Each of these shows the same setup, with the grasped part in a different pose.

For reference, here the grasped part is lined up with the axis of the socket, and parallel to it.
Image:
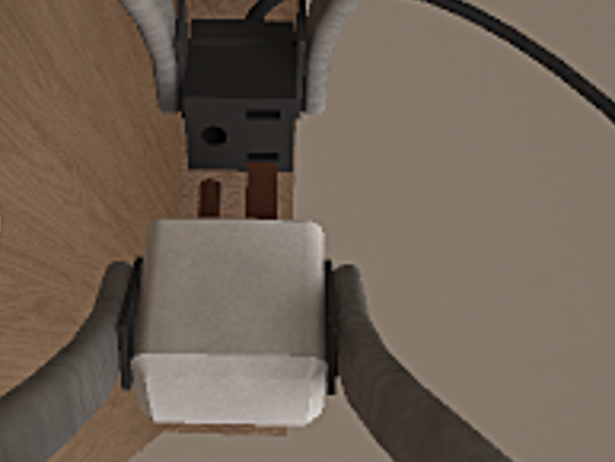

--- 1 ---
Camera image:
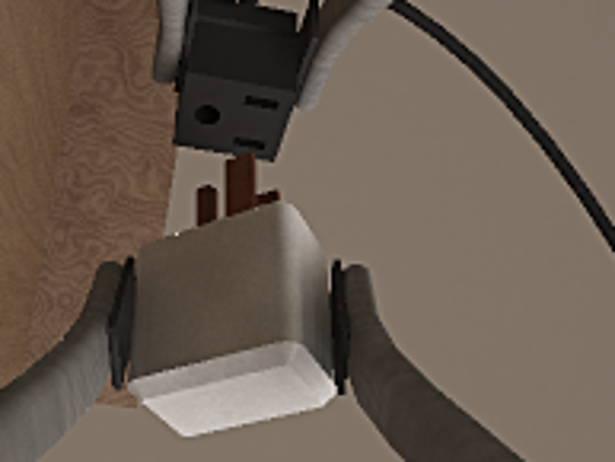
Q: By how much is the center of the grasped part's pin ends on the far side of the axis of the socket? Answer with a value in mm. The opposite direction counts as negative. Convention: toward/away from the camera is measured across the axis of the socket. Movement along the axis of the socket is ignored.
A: 2
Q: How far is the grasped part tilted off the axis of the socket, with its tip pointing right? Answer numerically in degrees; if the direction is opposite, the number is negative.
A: -2.5
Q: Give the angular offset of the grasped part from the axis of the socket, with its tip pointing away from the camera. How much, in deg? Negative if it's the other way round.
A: 0.0
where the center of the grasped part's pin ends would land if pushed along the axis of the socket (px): (234, 125)

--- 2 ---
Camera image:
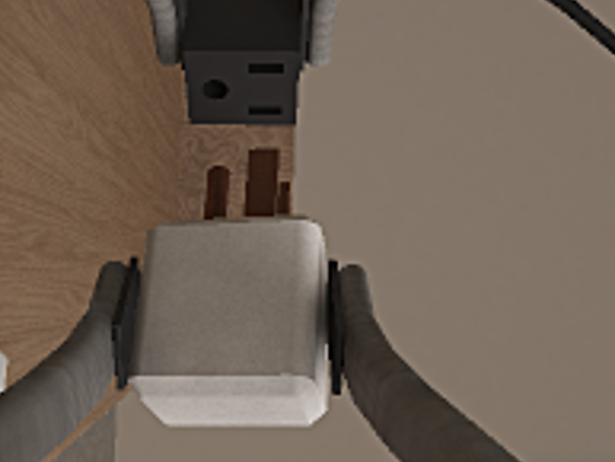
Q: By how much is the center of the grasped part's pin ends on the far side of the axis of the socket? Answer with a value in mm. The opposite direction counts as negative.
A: 3
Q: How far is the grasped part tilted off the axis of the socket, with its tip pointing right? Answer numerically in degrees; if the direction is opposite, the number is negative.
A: 2.3
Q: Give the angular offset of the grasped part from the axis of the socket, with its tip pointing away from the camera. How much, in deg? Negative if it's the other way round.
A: -6.1
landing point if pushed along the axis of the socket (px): (248, 99)

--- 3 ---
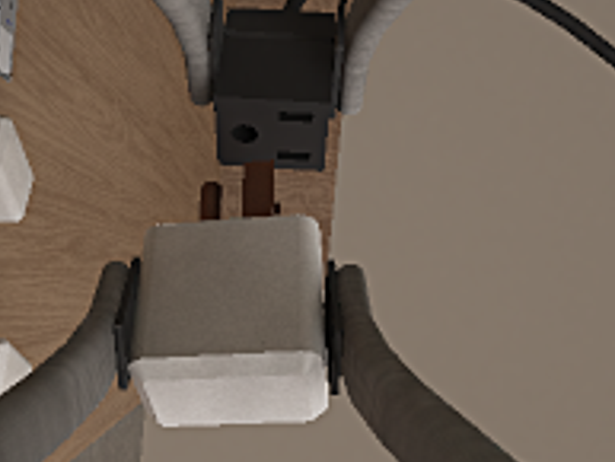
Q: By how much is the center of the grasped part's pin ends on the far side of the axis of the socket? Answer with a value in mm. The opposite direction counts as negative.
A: 3
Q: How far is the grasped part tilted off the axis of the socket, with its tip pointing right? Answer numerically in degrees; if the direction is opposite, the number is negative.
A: -3.9
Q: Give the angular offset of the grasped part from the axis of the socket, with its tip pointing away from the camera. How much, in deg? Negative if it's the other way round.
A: 5.7
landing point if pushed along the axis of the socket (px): (244, 141)

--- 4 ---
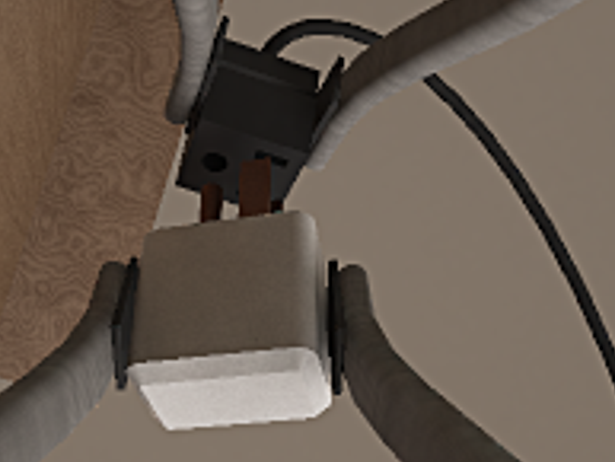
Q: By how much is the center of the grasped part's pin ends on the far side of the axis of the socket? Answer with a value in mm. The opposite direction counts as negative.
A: -2
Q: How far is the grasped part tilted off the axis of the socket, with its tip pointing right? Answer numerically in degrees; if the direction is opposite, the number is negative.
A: -5.9
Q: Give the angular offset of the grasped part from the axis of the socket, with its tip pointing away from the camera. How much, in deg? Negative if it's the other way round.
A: 1.1
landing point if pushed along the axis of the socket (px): (242, 166)
